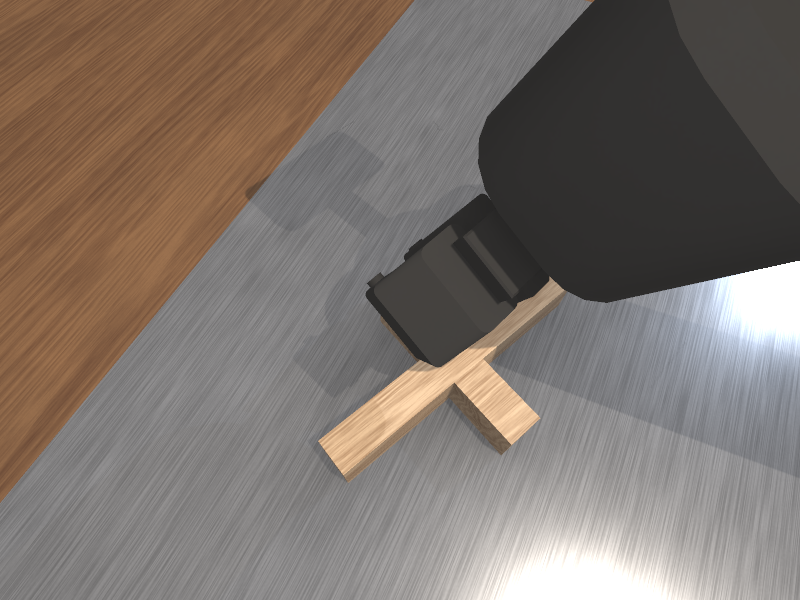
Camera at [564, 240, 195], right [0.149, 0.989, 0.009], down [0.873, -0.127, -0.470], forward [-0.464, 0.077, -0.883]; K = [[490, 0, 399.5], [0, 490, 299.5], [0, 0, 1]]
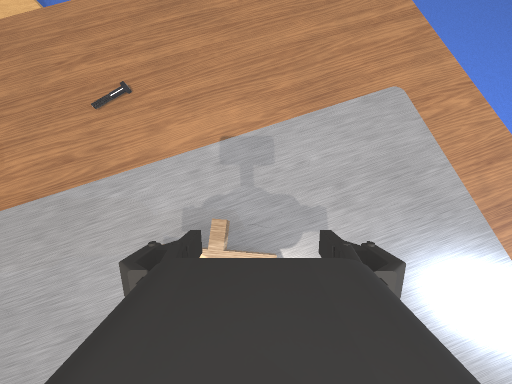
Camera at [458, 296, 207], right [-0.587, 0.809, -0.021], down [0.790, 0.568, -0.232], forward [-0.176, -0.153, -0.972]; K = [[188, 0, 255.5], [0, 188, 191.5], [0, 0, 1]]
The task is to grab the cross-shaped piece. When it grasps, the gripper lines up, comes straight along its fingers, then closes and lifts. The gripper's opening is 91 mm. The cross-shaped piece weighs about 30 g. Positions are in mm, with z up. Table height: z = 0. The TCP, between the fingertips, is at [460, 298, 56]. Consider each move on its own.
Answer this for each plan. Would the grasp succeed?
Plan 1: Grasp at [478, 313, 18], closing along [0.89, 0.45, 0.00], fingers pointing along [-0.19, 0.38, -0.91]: Yes.
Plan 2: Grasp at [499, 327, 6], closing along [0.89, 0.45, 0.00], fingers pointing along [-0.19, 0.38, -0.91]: Yes.
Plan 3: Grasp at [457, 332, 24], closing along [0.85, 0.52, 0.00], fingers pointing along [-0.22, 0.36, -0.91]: No.
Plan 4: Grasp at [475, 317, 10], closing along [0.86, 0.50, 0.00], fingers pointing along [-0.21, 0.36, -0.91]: Yes.
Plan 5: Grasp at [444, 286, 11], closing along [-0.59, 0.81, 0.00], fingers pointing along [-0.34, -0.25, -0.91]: No.
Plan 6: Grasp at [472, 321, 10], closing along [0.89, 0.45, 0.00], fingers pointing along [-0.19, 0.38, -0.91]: Yes.
